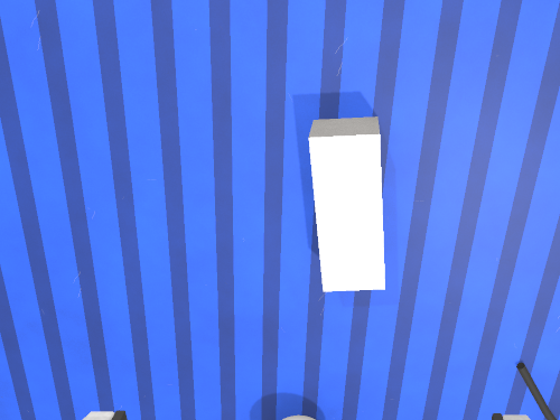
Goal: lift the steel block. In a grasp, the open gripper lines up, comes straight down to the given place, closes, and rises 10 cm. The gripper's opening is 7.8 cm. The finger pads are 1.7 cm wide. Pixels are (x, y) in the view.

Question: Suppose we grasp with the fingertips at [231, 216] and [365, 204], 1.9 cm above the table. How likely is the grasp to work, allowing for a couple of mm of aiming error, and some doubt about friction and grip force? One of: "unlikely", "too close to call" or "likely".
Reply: unlikely
